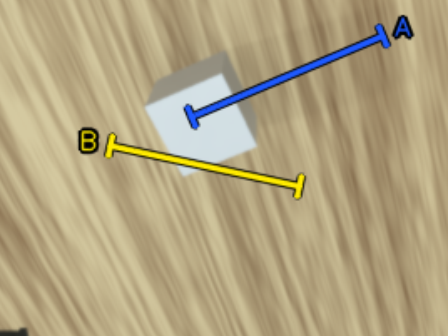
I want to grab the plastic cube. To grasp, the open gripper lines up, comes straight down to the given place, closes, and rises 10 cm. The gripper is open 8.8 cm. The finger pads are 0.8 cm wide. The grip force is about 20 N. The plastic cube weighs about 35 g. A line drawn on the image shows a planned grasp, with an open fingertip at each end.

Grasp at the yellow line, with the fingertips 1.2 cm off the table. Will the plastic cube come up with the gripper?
No.
